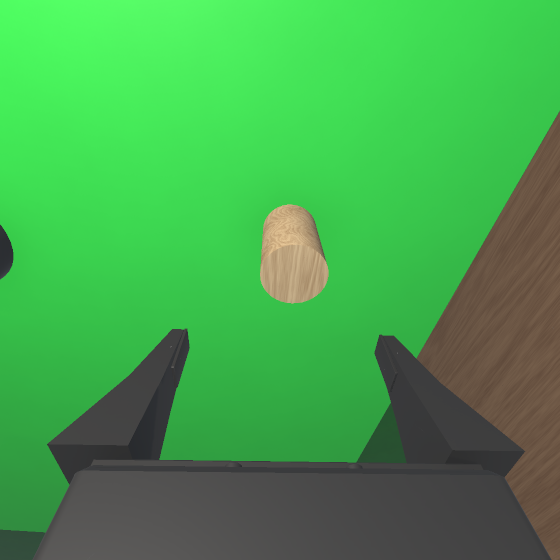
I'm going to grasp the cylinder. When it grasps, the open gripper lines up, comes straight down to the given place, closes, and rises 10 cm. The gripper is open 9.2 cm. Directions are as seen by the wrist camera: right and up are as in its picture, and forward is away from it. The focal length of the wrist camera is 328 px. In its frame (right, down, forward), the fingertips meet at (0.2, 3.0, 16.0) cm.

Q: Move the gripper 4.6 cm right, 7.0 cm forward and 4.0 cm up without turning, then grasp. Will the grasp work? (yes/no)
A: no

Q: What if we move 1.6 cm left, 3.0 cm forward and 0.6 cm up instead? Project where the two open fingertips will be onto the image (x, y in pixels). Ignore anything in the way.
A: (175, 319) and (334, 324)

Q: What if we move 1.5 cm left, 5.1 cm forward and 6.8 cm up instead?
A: (188, 217) and (331, 223)

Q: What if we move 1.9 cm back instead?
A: (176, 346) and (389, 352)

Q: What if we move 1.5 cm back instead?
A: (179, 344) and (386, 349)

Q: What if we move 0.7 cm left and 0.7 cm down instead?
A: (174, 351) and (362, 356)

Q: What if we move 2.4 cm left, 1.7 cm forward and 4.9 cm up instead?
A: (153, 241) and (323, 248)

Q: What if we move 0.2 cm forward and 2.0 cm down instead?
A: (189, 379) and (375, 383)

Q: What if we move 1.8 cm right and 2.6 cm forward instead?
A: (233, 329) and (394, 334)
